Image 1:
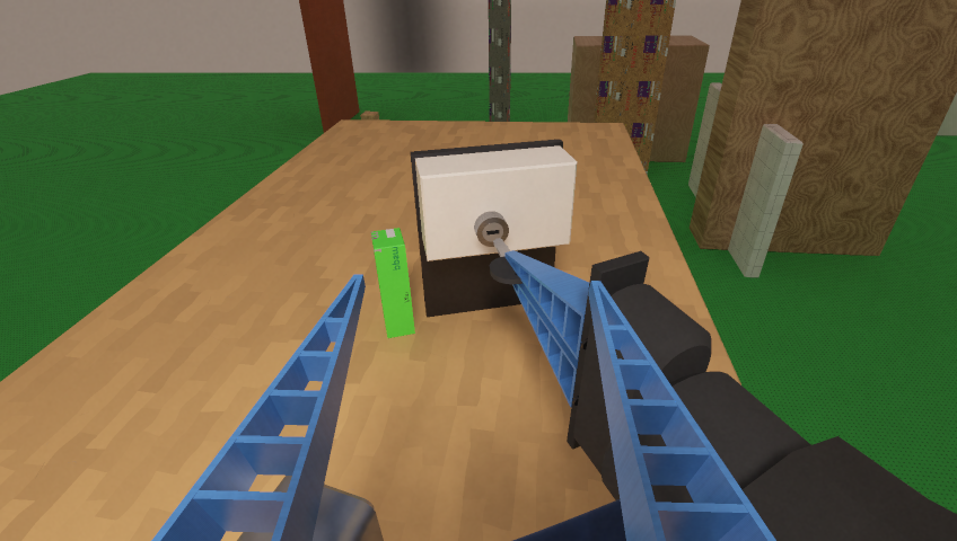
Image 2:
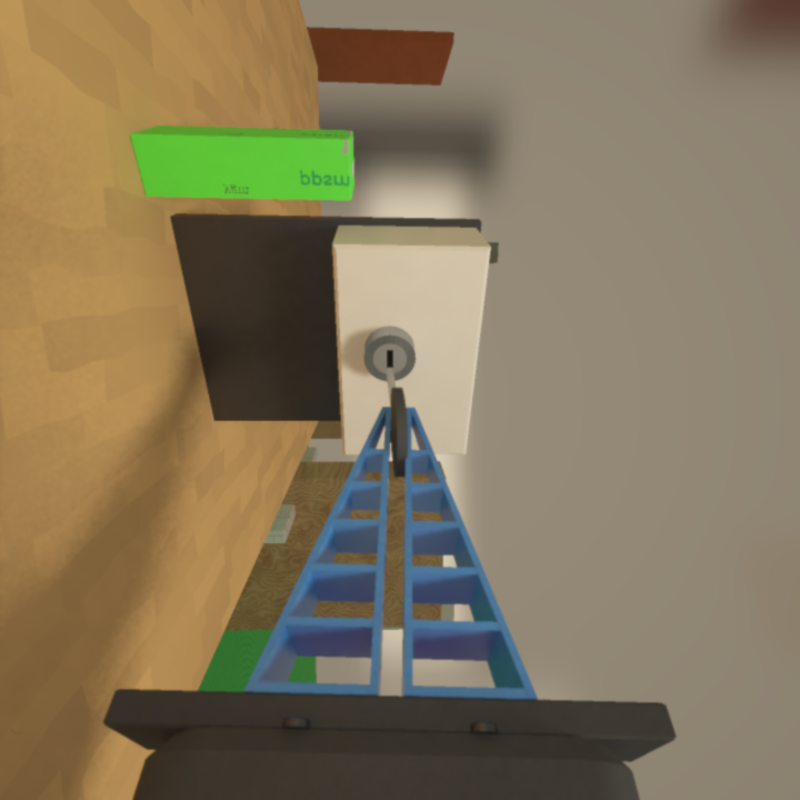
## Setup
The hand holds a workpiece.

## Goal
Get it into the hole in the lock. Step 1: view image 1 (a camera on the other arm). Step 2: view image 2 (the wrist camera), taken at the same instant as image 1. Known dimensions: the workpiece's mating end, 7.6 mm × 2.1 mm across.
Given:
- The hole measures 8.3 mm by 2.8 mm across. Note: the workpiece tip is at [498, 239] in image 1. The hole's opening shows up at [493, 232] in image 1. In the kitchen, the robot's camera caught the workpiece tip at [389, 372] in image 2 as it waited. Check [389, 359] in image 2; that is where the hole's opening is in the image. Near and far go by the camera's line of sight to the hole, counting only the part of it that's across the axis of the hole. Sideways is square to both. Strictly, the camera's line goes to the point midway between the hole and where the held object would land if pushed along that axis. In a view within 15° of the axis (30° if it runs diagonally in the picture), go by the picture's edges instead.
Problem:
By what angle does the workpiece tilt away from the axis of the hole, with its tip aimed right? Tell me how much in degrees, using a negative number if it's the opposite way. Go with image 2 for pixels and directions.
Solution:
-3.1

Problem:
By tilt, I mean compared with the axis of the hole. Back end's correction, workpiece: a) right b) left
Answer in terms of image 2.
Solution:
b

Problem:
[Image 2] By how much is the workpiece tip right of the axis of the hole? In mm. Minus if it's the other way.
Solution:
0

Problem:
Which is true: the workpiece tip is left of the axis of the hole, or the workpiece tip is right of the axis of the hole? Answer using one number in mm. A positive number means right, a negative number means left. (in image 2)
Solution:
0
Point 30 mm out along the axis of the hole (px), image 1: [504, 255]
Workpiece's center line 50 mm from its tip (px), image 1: [519, 278]
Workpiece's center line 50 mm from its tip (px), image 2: [401, 452]
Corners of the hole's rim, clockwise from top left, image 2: [386, 349], [393, 349], [393, 368], [386, 368]
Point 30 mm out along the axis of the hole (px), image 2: [391, 398]
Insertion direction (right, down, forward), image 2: [-0.04, -0.52, 0.85]
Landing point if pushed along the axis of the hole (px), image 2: [388, 361]
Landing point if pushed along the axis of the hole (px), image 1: [494, 232]
